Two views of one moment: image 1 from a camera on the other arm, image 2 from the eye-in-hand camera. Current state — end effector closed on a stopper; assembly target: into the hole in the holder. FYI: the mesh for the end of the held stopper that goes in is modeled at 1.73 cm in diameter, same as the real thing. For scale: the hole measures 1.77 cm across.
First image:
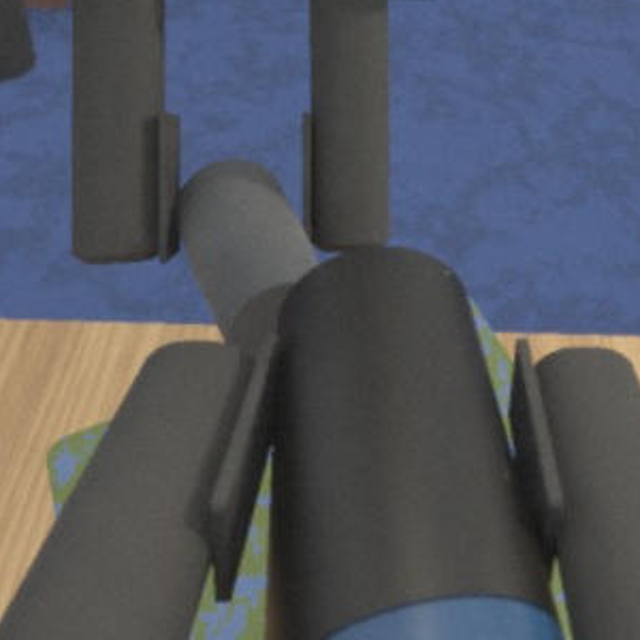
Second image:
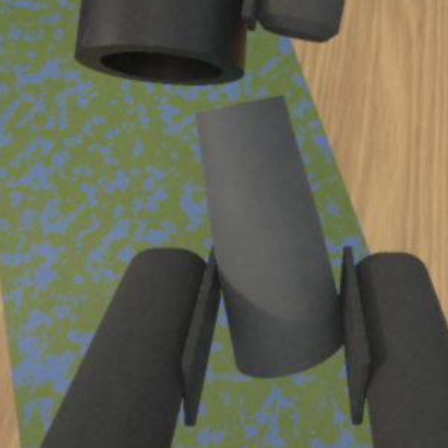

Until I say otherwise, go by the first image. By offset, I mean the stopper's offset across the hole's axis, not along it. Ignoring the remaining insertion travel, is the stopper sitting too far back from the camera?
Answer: Yes.

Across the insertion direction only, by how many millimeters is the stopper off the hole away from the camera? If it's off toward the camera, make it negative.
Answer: +4.1 mm

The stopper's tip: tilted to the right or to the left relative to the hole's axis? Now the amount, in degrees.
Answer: right, 15°

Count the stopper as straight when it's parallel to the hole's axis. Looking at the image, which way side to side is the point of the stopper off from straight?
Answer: Right

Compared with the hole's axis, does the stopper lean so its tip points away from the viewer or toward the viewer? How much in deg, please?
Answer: toward, 9°

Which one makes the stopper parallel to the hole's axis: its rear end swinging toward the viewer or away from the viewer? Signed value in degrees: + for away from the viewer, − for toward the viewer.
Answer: -9

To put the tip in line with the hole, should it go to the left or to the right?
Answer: right

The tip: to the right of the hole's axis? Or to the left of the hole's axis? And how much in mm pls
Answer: left, 11.5 mm

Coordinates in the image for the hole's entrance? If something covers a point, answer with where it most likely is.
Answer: (375, 321)

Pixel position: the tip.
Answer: (284, 330)

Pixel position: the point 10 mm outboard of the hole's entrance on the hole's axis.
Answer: (369, 270)

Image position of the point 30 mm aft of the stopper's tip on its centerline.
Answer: (241, 231)

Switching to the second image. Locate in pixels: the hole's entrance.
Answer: (163, 68)

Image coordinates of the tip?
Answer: (239, 104)

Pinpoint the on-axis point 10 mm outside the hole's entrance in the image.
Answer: (157, 133)

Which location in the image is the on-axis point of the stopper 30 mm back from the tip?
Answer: (279, 286)

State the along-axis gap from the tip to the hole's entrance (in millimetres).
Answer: 4.3 mm

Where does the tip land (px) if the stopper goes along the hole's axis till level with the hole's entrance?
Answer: (241, 78)

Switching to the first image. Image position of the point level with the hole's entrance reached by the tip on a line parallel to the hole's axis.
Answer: (284, 355)
